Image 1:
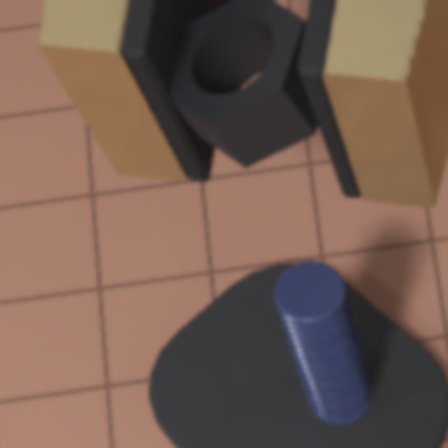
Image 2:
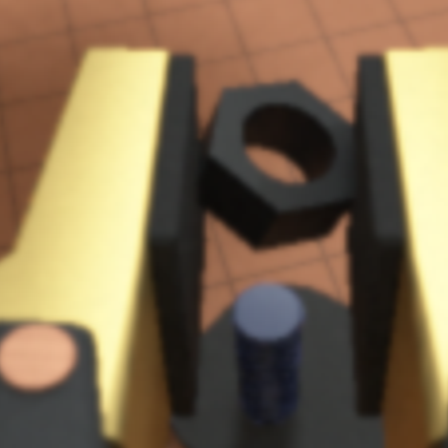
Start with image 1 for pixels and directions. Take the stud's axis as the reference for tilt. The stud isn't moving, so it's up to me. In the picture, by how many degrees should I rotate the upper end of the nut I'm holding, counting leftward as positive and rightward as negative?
-17.1°

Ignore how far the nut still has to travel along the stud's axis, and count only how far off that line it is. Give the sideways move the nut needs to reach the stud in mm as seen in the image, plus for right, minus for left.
-1.2 mm

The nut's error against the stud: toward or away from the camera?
Away

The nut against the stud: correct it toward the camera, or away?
toward the camera

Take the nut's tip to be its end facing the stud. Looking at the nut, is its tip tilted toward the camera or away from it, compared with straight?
toward

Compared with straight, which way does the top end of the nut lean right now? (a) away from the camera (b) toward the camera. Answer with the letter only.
a

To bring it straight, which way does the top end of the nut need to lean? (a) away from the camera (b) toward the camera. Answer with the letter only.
b
